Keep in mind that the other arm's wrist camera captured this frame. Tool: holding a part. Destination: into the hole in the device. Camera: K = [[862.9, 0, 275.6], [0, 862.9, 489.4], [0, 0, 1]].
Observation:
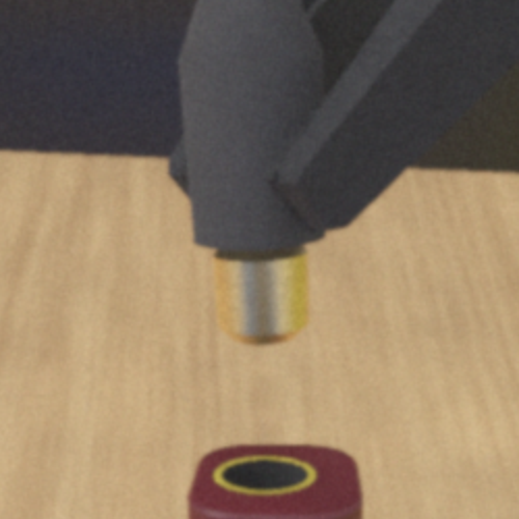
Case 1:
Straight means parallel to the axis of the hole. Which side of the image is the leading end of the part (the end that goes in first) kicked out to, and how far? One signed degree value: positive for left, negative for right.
-2.4°
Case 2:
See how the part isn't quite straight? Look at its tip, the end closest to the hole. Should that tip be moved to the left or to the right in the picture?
Left
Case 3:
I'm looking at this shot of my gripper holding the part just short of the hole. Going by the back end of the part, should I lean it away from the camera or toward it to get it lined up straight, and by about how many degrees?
Away from the camera, 3.4°
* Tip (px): (264, 336)
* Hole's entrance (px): (264, 474)
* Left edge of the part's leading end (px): (232, 337)
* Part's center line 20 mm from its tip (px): (257, 192)
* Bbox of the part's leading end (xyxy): [232, 327, 296, 345]
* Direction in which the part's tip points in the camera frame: [0.04, 0.90, 0.43]
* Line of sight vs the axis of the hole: 68.8 deg
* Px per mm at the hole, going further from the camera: 2.3
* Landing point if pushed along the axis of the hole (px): (265, 474)
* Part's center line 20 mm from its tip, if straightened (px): (263, 191)
